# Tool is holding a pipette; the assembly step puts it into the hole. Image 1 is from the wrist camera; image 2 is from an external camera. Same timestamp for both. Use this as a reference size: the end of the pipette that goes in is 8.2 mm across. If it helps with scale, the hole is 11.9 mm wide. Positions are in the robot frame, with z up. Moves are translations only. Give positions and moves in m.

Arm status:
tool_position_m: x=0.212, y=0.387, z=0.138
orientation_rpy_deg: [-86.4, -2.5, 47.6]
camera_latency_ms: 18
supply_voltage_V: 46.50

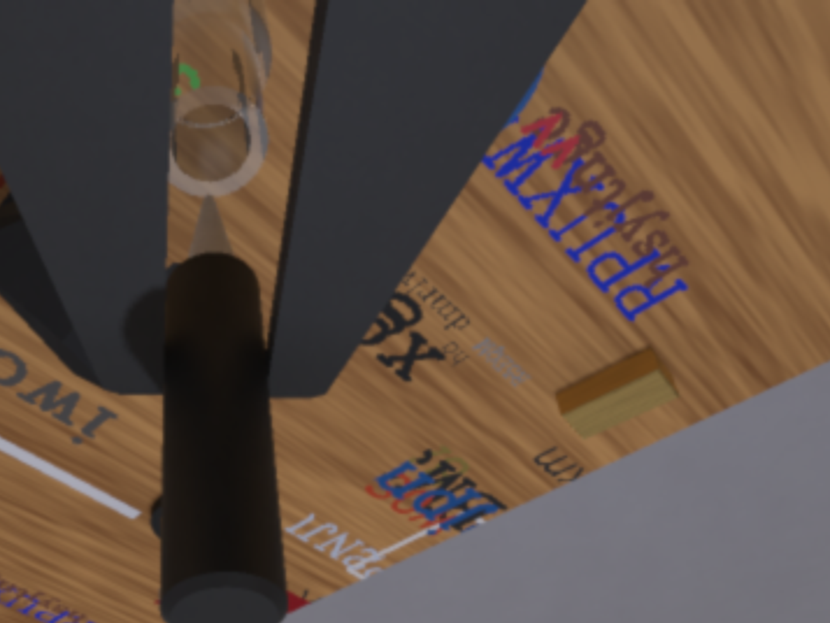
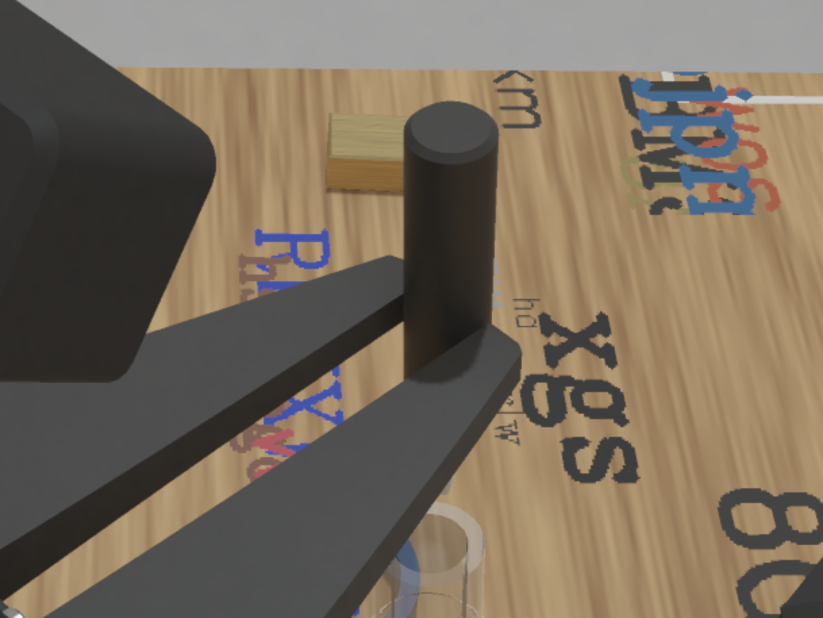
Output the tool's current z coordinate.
0.138
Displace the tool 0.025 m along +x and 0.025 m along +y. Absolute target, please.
x=0.237, y=0.412, z=0.138
